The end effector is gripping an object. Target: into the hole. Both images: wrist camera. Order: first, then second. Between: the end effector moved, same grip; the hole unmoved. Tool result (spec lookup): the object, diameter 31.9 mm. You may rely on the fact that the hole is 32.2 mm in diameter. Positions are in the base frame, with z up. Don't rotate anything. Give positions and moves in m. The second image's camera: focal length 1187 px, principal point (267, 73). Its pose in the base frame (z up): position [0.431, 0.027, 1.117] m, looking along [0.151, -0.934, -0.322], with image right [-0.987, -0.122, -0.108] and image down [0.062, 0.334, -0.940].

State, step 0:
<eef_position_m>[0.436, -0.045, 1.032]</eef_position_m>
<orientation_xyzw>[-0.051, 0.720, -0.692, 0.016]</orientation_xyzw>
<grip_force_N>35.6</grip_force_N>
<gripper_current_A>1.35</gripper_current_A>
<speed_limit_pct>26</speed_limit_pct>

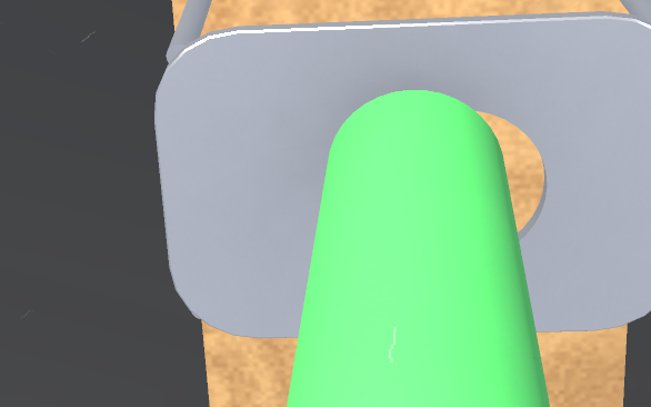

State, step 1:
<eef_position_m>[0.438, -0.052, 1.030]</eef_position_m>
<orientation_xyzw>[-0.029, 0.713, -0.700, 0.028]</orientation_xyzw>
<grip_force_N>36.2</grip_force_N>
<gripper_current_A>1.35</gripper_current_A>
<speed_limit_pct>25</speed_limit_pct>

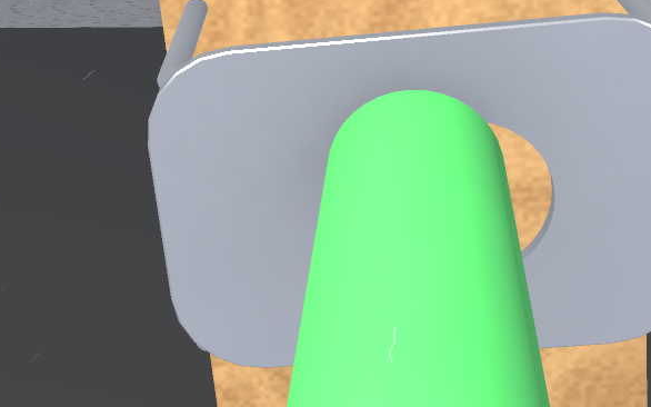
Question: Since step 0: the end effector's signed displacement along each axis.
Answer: [0.002, -0.007, -0.002]
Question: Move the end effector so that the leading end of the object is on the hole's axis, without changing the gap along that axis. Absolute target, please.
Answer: [0.429, -0.053, 1.022]
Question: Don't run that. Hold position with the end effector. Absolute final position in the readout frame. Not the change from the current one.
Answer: [0.438, -0.052, 1.030]
